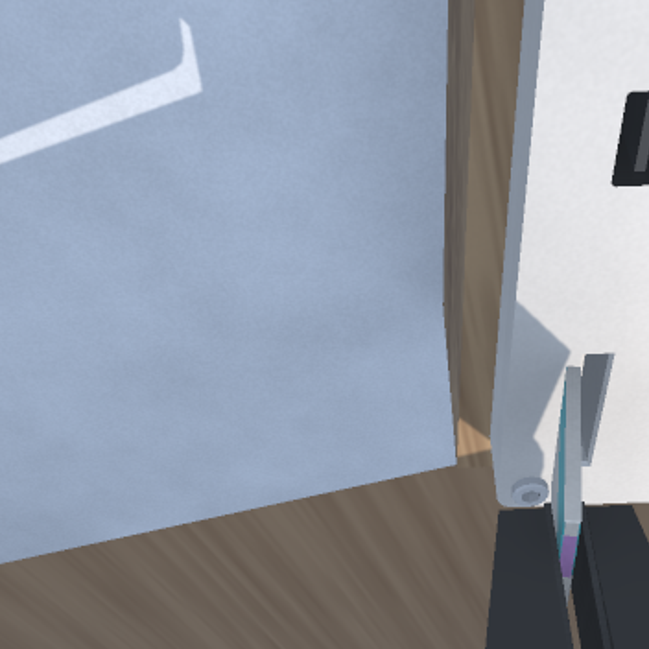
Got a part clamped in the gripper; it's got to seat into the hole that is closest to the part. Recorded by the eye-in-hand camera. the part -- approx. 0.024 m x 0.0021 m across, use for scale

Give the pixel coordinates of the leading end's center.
(565, 428)

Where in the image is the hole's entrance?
(586, 414)

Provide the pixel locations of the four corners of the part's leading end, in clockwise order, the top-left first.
(566, 365), (581, 366), (564, 484), (551, 483)

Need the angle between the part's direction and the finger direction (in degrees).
13 degrees

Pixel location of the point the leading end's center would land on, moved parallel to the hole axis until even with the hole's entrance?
(562, 413)

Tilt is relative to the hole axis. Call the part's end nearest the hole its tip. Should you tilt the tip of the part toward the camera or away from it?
toward

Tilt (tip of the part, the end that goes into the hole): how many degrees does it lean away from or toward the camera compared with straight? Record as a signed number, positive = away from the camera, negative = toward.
11°

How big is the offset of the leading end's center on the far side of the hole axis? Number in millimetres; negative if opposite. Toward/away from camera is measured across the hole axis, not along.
-1.4

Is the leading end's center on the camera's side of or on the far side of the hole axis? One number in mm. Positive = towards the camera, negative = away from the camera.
1.4

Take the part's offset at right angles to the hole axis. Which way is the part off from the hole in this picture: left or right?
left

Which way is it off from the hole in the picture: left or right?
Left
